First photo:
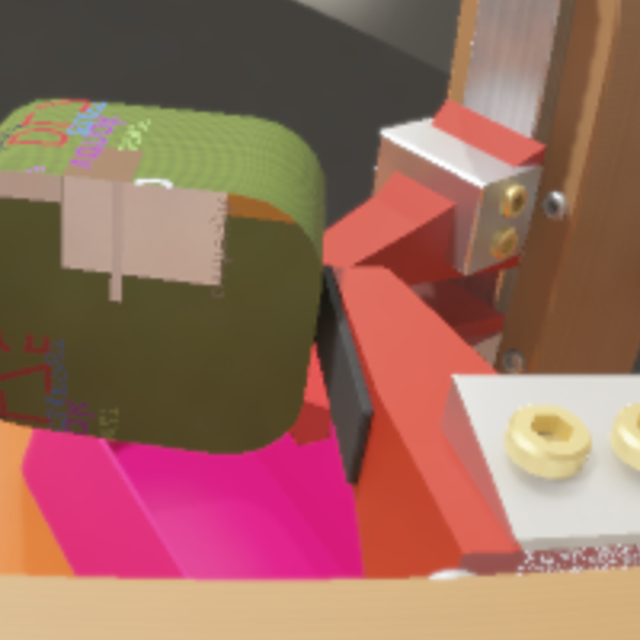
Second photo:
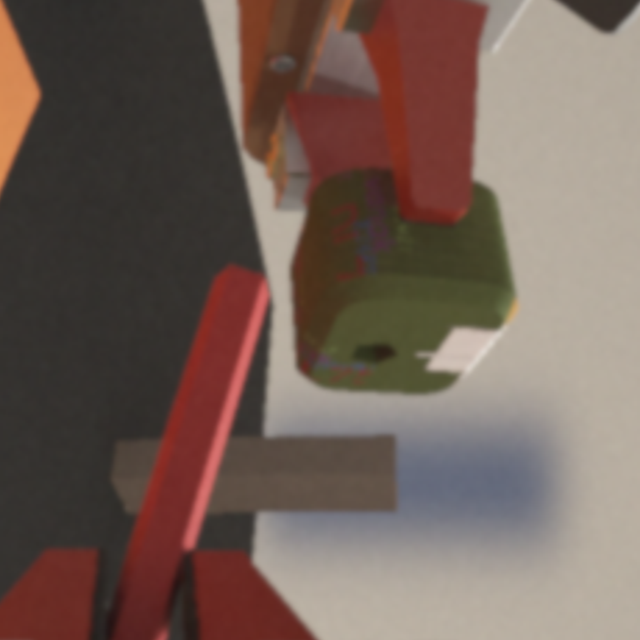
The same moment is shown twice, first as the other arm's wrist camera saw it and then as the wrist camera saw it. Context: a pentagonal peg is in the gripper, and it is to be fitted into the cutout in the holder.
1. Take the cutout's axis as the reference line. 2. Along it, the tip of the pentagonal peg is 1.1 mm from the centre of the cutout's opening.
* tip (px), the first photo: (308, 422)
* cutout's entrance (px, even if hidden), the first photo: (145, 254)
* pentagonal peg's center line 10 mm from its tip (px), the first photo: (307, 394)
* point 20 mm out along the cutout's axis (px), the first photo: (172, 179)
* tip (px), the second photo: (244, 279)
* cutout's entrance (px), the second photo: (374, 353)
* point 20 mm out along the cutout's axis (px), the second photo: (384, 480)
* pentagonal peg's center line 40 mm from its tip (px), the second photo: (148, 588)
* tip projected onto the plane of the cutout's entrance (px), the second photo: (244, 272)
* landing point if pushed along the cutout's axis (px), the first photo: (308, 428)
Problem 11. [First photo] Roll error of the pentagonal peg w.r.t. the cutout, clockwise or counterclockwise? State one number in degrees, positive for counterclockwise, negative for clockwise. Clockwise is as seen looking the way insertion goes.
-22
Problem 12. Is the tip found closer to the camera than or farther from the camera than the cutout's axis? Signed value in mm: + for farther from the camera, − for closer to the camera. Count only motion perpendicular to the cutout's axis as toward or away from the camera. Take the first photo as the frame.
20.3
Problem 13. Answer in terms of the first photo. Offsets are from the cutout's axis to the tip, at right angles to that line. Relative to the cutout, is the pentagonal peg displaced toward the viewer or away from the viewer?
Away from the viewer
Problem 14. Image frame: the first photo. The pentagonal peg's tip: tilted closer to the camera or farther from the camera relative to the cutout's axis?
closer
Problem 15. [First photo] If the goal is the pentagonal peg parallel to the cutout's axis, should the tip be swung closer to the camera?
no
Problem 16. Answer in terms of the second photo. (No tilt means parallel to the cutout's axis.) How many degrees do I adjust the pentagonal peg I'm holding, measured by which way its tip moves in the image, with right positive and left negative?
-16°
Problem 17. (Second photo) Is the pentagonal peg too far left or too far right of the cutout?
left
